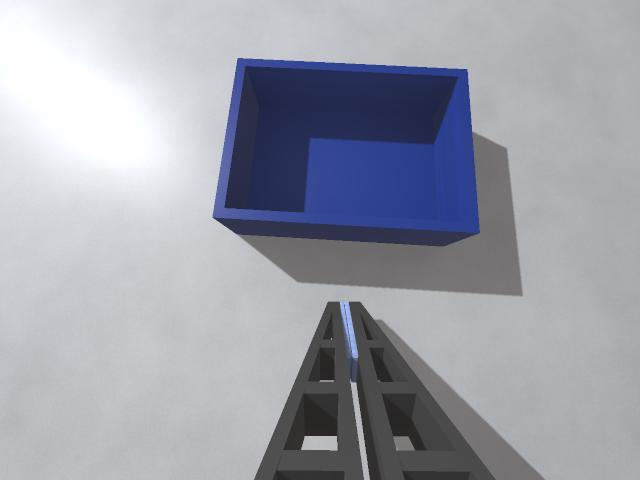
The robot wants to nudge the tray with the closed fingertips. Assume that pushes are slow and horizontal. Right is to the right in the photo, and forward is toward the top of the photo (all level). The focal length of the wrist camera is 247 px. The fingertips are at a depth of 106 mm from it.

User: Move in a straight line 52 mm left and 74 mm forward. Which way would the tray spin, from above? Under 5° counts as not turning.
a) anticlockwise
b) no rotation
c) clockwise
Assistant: c

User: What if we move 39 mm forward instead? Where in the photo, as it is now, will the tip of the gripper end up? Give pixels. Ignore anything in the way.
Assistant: (341, 225)
